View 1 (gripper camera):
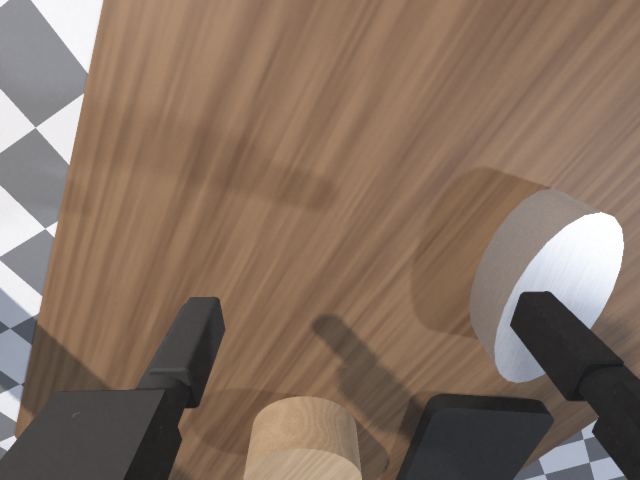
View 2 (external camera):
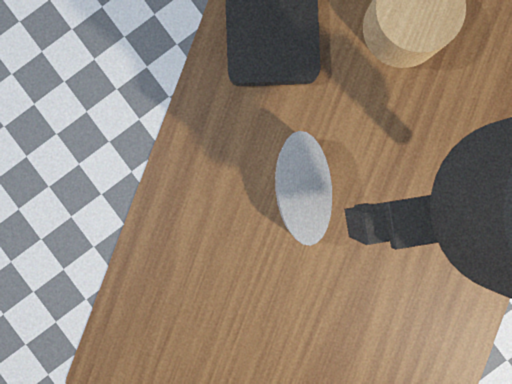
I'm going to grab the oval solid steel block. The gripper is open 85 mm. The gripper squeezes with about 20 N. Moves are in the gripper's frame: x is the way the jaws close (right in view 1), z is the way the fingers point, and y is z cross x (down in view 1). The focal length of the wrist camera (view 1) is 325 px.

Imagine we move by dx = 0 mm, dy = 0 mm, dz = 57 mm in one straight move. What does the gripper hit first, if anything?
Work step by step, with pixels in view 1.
Path of the gripper's tip: (368, 311) to (350, 227)
Height above the table: 50 mm to -7 mm
After 51 mm, a finger hits the table at (466, 244).
Answer: The table
